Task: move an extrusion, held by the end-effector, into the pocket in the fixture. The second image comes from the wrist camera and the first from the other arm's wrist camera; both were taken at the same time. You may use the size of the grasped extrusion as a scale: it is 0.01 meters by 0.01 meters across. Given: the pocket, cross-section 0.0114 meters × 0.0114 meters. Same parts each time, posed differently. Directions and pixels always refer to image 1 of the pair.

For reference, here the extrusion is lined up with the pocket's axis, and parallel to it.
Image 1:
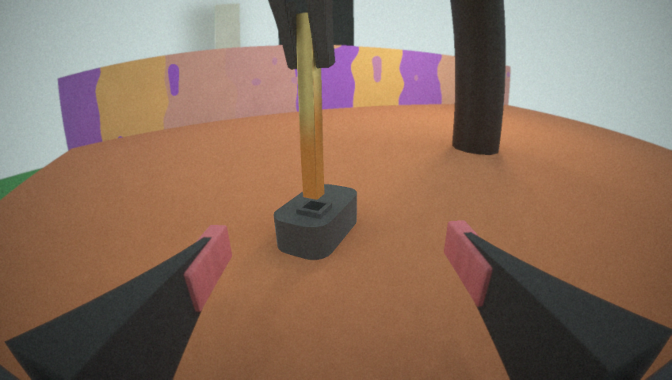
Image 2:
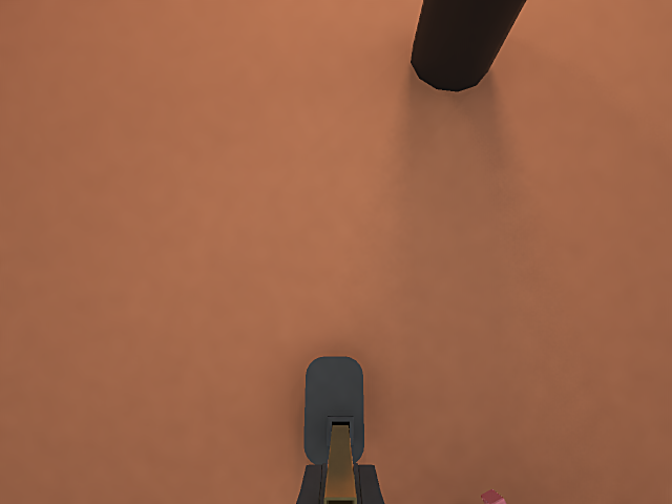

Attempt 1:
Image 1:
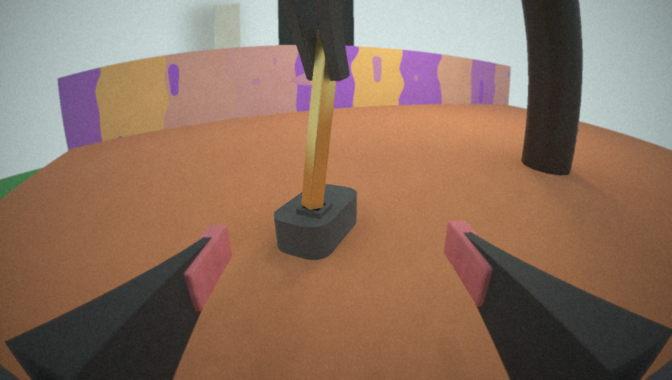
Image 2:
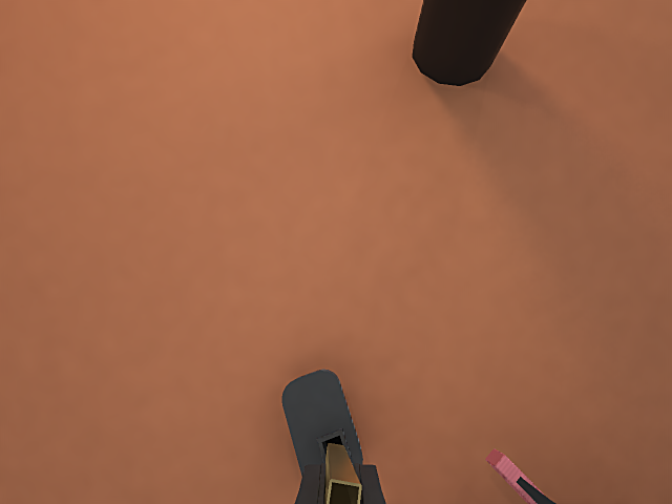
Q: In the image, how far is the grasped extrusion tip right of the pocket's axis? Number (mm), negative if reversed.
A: -1.4

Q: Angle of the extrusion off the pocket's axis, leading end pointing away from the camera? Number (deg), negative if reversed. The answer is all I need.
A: -3.4

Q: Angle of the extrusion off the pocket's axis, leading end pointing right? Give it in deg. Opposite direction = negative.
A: -7.3

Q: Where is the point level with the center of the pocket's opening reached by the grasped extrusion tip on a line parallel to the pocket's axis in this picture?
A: (312, 207)

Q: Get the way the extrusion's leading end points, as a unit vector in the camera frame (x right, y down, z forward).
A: [-0.11, 0.95, 0.30]

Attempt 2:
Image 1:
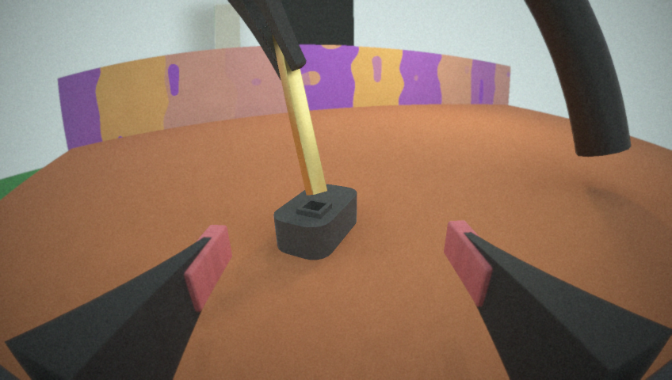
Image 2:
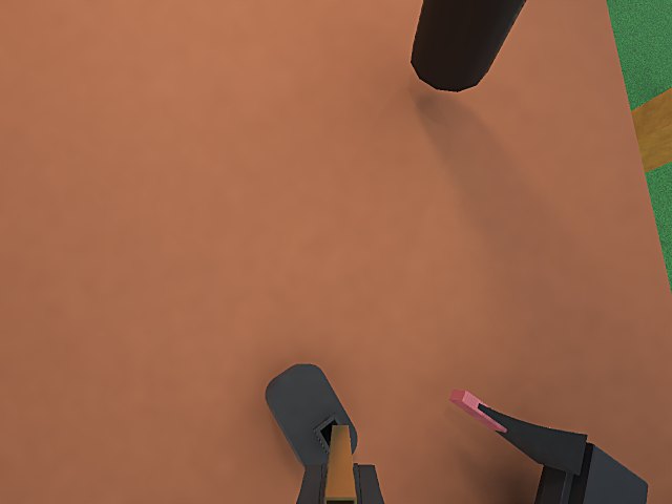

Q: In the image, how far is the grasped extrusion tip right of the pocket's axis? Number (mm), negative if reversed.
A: +1.8

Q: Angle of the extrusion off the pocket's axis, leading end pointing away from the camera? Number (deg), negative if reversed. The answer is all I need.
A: -17.9

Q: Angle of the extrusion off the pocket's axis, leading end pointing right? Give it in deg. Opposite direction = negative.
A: +10.5

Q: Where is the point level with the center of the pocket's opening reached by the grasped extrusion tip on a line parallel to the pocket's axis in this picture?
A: (317, 206)

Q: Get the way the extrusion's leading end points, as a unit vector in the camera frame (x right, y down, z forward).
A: [0.22, 0.97, 0.08]

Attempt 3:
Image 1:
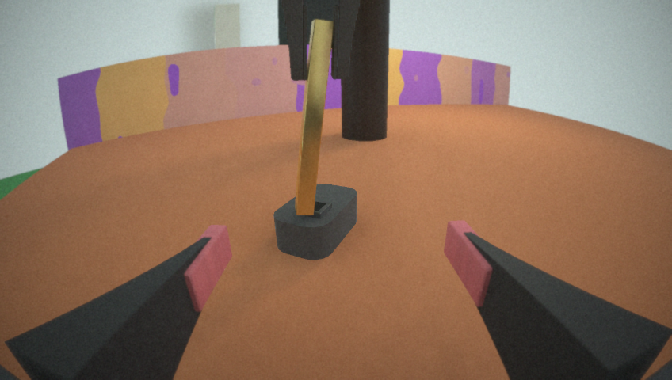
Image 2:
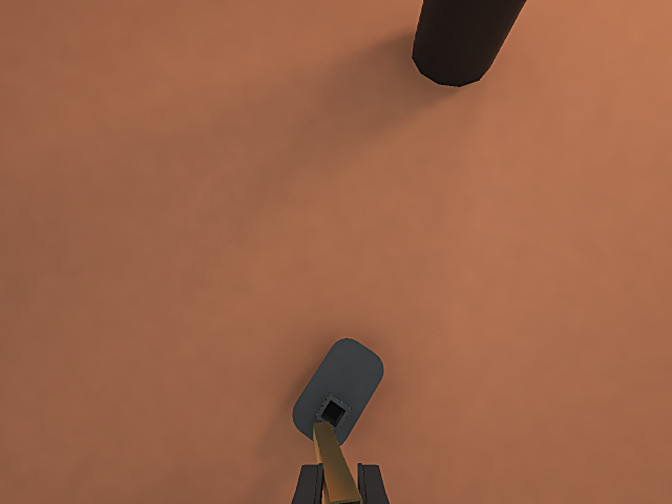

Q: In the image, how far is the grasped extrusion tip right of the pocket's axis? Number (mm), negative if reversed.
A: -6.4

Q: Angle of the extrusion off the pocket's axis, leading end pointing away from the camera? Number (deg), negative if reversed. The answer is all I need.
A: +0.9

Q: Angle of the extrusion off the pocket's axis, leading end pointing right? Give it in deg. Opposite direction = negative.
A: -7.4

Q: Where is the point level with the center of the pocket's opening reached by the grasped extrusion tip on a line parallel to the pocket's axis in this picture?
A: (304, 213)

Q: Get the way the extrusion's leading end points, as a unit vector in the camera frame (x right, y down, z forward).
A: [-0.12, 0.92, 0.37]
